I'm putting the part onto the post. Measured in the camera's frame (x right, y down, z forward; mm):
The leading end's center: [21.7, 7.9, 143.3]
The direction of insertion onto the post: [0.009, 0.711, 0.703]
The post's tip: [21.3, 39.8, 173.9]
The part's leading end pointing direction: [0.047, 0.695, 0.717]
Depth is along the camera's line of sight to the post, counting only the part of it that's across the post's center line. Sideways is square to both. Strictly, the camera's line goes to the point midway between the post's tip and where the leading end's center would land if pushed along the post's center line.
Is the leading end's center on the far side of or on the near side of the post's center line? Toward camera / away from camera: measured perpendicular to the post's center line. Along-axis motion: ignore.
Far side

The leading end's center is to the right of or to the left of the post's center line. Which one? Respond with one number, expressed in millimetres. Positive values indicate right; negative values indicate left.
1

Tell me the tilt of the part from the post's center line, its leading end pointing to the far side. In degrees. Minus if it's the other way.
1.6
